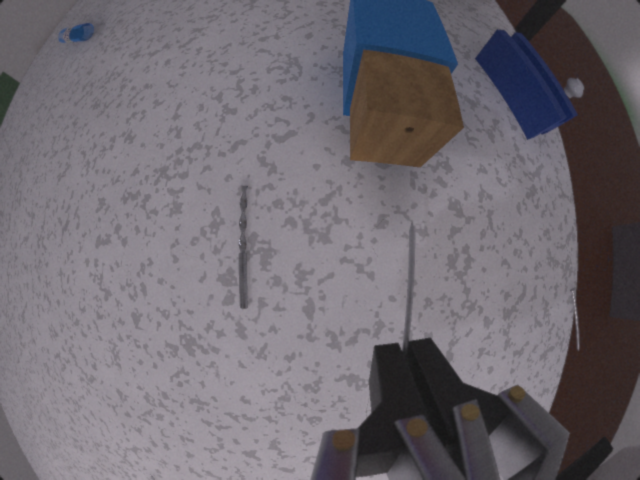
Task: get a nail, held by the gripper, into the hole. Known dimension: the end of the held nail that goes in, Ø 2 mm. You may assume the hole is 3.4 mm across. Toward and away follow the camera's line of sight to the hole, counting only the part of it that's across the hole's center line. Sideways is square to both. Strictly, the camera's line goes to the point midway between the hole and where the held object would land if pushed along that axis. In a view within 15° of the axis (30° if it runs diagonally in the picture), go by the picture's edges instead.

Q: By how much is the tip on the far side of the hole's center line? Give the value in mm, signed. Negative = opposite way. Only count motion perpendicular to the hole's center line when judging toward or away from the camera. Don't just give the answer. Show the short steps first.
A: Tip at (412, 221), hole at (409, 130)
Gap along the axis ≈ 32.9 mm
Pushed straight in, it lands at (406, 125)
Its miss has a component of 4.7 px towards the camera
Scale that way ≈ 1.46 px/mm
Offset = 4.7 / 1.46 = 3.2 mm
Answer: -3.2

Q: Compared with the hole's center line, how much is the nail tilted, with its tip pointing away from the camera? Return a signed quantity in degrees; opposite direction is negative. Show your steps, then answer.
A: If it were straight, the nail would be seen about 80° from end-on
It's seen about 80° from end-on
Its rear end leans 80 - 80 = 0°
Answer: 0
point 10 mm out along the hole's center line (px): (411, 155)
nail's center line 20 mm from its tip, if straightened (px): (410, 288)
